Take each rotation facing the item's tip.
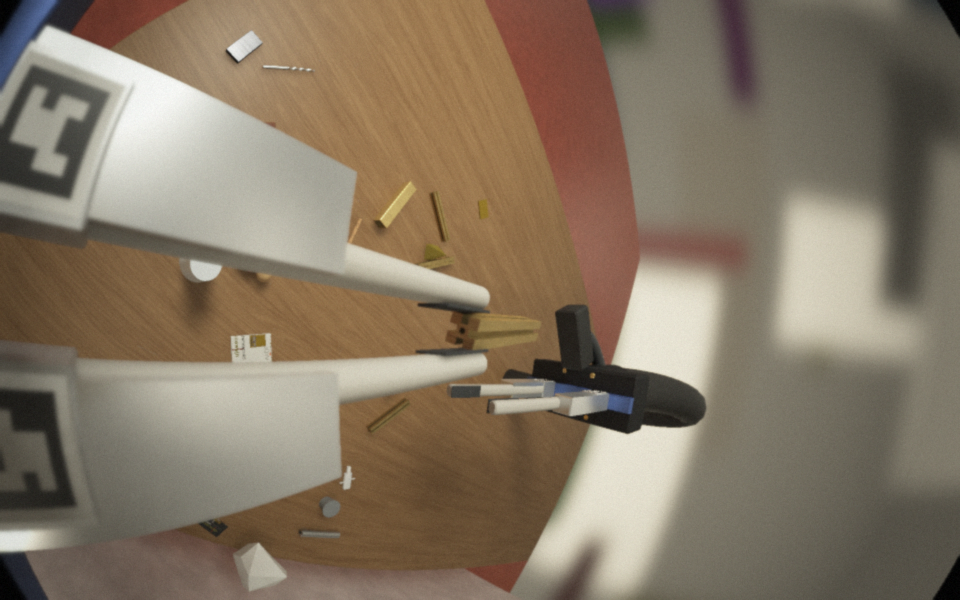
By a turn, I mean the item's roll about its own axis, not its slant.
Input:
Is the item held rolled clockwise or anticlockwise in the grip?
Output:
anticlockwise

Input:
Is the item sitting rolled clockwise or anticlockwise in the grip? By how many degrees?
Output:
anticlockwise, 16 degrees
